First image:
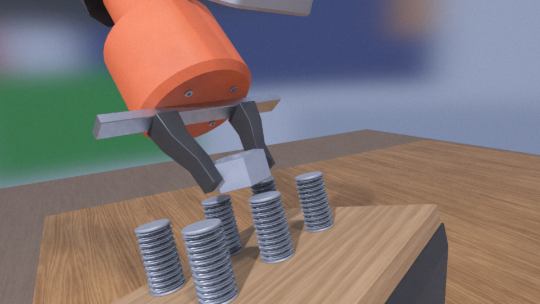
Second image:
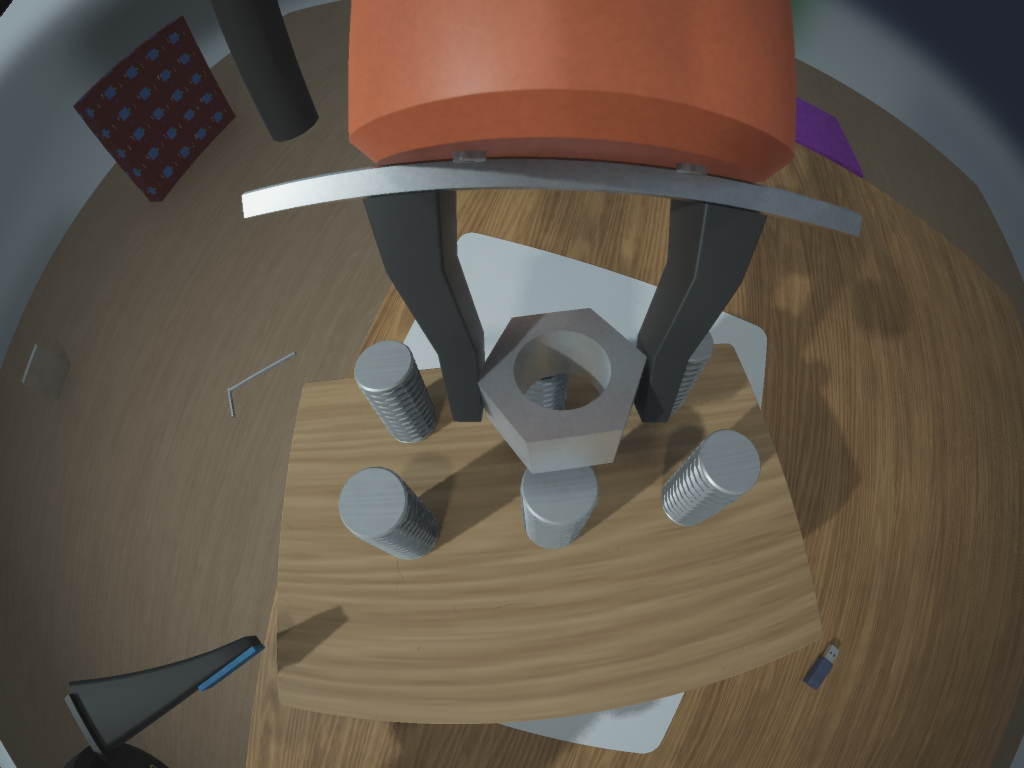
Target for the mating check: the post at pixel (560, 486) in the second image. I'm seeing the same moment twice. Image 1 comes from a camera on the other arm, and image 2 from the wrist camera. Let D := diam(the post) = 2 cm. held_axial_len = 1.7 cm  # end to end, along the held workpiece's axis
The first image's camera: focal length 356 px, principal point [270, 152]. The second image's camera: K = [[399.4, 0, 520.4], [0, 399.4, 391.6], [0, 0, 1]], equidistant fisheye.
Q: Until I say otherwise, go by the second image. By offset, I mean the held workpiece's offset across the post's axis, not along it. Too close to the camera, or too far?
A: Too far.
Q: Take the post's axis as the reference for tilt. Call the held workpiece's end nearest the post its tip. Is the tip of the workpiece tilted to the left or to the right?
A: The tip is tilted to the right.
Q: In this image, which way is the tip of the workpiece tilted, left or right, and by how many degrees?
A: Right, 4 degrees
